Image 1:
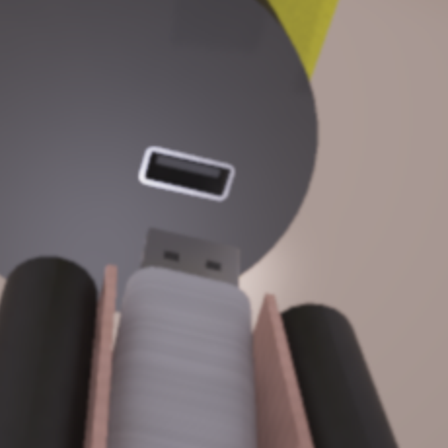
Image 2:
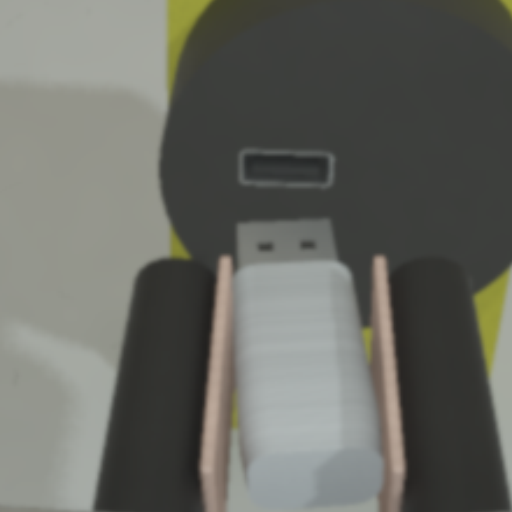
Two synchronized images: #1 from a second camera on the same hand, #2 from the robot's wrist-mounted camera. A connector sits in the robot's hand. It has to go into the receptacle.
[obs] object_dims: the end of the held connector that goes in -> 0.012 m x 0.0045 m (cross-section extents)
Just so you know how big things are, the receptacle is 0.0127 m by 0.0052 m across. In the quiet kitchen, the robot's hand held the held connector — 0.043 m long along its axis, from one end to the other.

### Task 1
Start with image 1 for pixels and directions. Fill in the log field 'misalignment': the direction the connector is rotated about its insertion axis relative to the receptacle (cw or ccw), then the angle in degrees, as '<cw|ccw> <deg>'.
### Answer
ccw 2

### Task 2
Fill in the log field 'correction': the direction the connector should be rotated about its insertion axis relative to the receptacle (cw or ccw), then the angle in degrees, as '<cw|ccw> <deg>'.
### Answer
cw 2

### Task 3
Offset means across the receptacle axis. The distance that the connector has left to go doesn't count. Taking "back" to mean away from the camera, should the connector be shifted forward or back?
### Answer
forward

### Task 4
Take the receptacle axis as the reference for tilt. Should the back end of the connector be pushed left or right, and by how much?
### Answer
Right, 5°

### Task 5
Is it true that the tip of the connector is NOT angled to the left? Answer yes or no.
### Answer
yes

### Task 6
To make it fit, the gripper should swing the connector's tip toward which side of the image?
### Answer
Left
